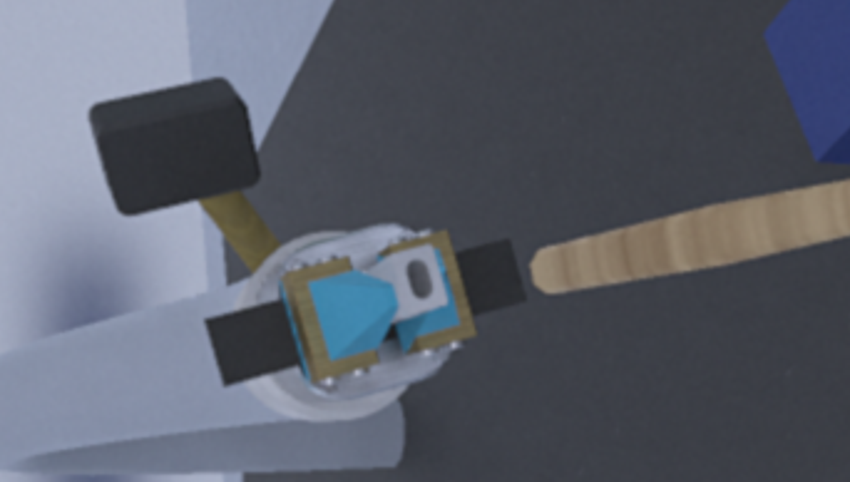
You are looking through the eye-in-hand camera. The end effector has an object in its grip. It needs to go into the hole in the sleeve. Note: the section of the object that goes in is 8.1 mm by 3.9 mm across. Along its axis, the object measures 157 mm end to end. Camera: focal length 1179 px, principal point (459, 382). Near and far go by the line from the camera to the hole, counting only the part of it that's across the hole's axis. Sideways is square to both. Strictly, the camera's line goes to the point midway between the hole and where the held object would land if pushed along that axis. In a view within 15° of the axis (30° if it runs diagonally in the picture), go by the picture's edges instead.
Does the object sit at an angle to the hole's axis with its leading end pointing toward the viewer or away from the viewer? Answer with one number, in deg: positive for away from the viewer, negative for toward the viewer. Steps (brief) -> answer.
If it were straight, the object would be seen about 21° from end-on
It's seen about 25° from end-on
Its back end leans 25 - 21 = 4° away from the viewer, so its leading end points toward the viewer
So: -4

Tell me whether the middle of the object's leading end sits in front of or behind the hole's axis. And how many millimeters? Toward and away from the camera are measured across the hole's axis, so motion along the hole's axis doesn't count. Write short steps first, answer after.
Leading end at (538, 273), hole at (419, 279)
Gap along the axis ≈ 67.0 mm
Pushed straight in, it lands at (443, 307)
Its miss has a component of 10.9 px away from the viewer
Scale that way ≈ 4.11 px/mm
Offset = 10.9 / 4.11 = 2.7 mm
So: behind, 2.7 mm

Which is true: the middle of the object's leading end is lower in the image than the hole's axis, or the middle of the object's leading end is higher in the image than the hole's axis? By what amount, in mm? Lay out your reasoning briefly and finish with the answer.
Leading end at (538, 273), hole at (419, 279)
Gap along the axis ≈ 67.0 mm
Pushed straight in, it lands at (443, 307)
Its miss has a component of 34.8 px toward the bottom of the picture
Scale that way ≈ 4.28 px/mm
Offset = 34.8 / 4.28 = 8.1 mm
So: lower, 8.1 mm

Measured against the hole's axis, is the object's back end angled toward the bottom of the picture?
yes

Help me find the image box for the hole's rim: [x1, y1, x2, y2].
[406, 259, 433, 299]

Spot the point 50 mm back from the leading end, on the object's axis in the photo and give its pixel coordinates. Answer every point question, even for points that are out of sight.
(686, 241)

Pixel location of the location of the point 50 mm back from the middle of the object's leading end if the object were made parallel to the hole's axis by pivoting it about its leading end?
(657, 230)

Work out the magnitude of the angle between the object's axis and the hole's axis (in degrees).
5°
